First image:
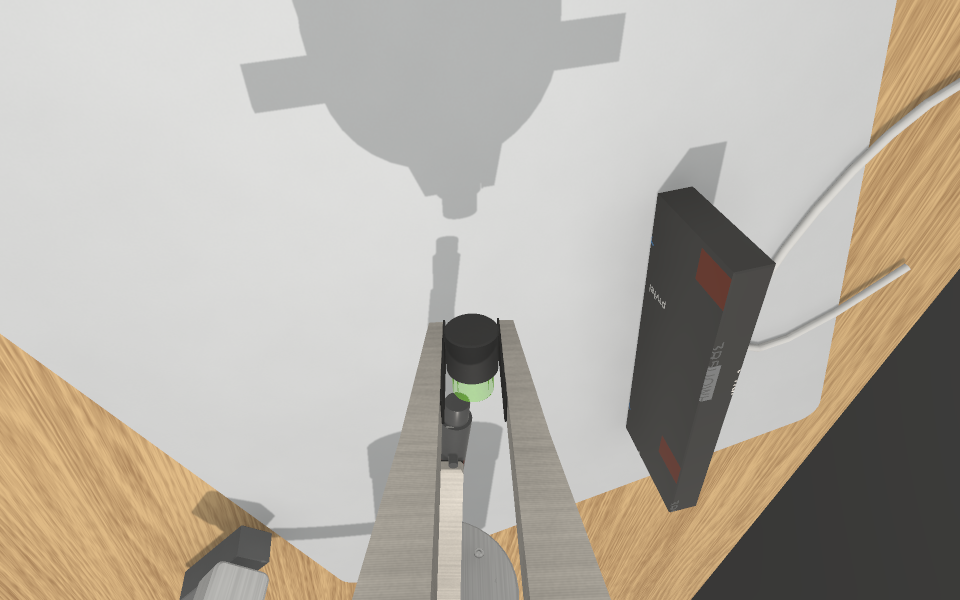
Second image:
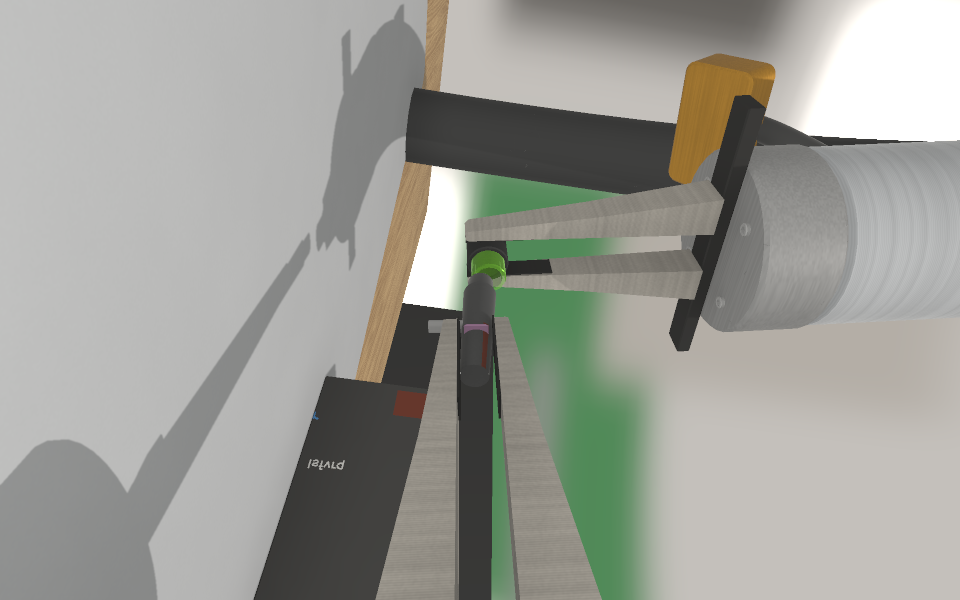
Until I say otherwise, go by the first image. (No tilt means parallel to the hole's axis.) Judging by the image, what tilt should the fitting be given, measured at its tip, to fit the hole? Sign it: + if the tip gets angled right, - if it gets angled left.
-5°
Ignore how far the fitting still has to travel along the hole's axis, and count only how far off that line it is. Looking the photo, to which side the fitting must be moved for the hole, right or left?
Right
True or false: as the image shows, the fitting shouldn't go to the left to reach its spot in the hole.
True
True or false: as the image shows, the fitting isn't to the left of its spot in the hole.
False
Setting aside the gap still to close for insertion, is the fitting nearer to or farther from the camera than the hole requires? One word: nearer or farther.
farther
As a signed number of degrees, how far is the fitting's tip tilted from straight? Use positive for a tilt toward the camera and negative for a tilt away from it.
+4°
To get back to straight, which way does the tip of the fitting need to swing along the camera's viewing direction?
Away from the camera
